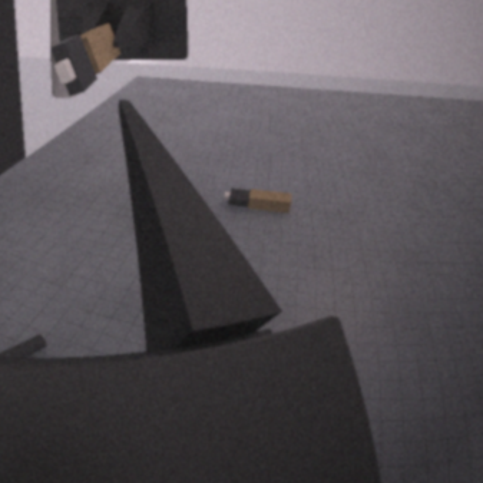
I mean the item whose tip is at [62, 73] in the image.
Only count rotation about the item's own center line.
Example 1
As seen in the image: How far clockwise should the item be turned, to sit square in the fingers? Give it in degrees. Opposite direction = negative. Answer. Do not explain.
19
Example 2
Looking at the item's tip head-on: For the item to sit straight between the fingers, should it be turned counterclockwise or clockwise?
clockwise
